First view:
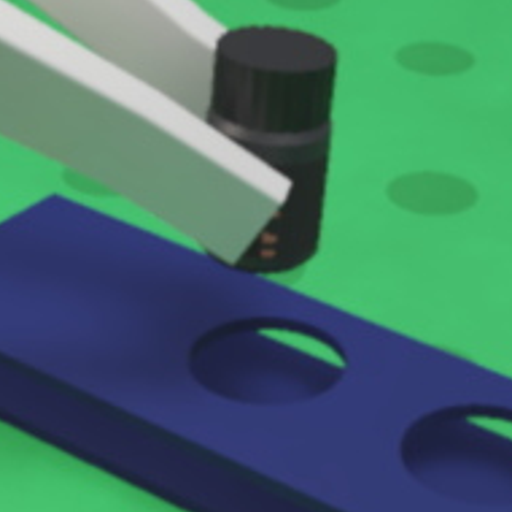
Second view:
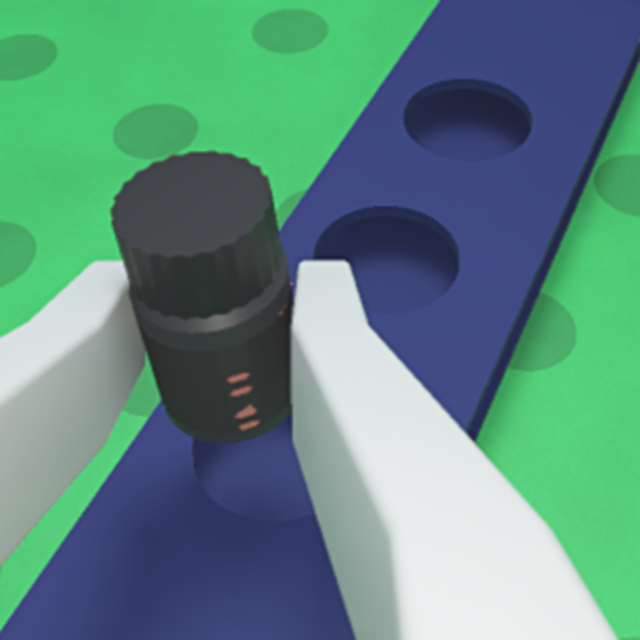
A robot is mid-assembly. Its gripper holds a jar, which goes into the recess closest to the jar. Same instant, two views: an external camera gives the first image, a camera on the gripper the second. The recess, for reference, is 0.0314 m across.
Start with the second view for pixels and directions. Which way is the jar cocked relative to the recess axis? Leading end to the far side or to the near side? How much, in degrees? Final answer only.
near side, 4°

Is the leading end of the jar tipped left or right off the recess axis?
right

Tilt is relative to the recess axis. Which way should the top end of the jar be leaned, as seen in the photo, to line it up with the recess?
Right

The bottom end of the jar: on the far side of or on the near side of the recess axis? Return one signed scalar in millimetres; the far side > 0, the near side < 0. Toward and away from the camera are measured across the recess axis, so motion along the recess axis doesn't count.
-3

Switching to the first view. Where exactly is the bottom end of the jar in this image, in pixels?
[256, 249]

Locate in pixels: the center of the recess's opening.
[267, 359]

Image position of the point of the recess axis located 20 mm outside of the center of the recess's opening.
[268, 271]

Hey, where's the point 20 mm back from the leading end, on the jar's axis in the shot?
[266, 155]

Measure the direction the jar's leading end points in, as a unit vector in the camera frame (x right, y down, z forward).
[-0.12, 0.87, 0.48]

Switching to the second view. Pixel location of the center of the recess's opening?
[277, 442]

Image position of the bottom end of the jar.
[235, 391]

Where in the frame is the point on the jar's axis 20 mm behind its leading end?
[216, 308]

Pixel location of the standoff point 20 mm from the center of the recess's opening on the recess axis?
[269, 378]

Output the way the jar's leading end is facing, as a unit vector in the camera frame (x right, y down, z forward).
[0.09, 0.74, 0.66]

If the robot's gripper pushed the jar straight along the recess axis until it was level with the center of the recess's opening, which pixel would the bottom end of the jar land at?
[246, 460]

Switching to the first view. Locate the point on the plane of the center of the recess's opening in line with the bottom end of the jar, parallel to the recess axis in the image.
[255, 342]
